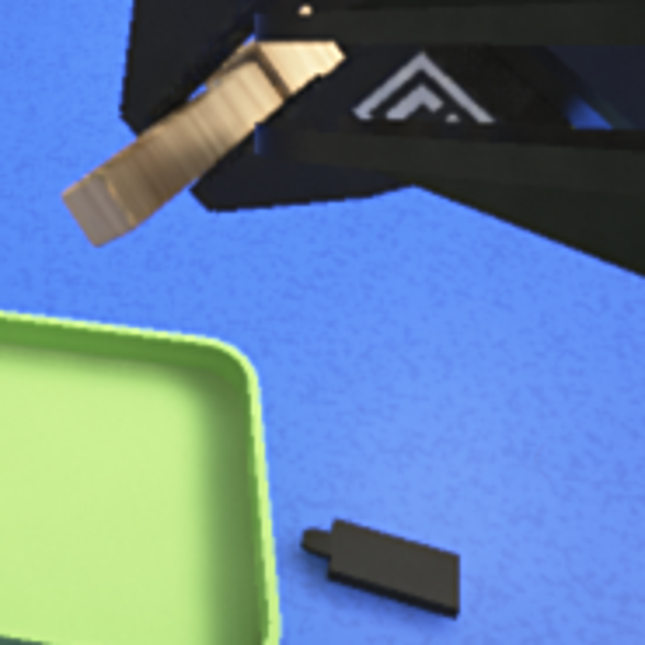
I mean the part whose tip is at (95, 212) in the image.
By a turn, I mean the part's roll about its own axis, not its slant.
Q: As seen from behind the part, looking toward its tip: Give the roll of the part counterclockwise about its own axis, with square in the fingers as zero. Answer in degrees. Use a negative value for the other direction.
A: 11.9
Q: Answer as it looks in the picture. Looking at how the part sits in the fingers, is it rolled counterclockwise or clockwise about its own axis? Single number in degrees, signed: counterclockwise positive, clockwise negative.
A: -11.9
